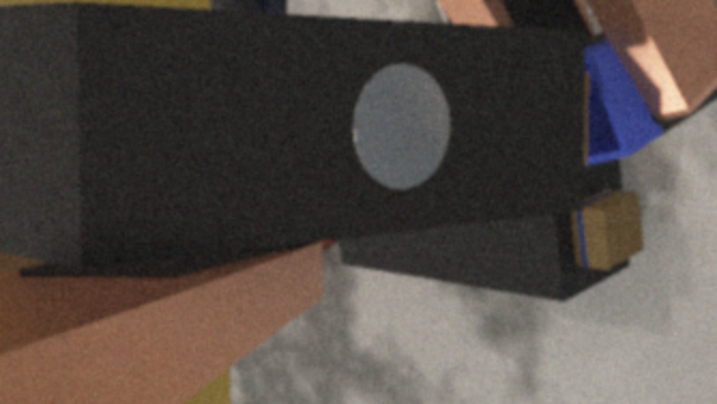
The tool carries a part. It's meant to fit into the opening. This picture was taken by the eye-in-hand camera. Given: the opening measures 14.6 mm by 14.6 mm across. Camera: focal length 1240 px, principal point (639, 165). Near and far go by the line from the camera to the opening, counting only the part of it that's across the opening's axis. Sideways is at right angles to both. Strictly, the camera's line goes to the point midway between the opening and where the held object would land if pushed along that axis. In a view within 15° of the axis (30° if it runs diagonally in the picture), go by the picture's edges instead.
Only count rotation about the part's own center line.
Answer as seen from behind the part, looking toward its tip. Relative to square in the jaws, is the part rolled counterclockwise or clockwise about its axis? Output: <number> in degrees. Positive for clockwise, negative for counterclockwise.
2.3
